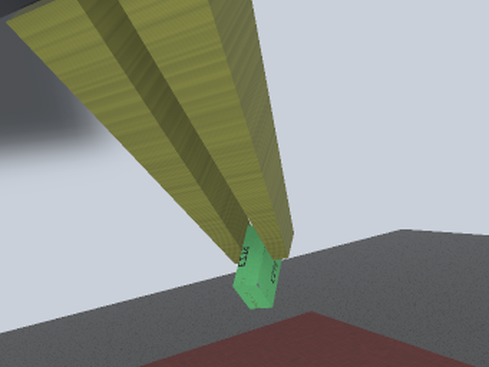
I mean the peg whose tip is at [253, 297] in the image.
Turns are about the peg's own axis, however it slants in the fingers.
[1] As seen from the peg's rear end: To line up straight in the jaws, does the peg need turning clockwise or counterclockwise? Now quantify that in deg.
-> 0 degrees
